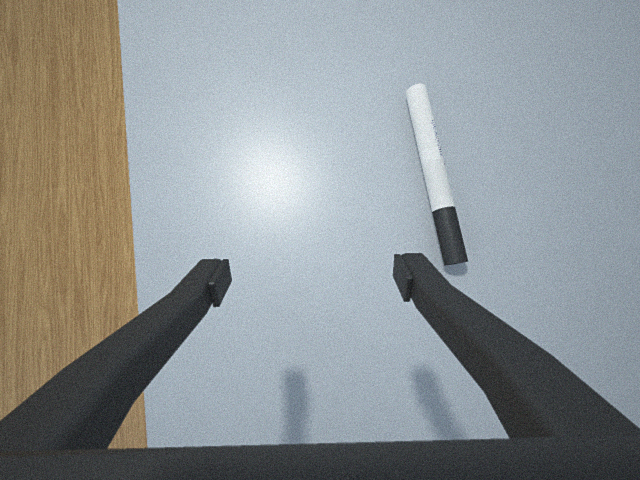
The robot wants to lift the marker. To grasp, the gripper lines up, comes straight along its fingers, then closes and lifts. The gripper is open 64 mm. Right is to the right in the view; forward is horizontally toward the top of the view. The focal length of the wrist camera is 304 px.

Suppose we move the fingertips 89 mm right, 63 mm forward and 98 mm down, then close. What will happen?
It's held firmly, and lifts cleanly.

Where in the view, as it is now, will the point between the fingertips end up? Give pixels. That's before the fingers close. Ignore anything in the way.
(436, 196)
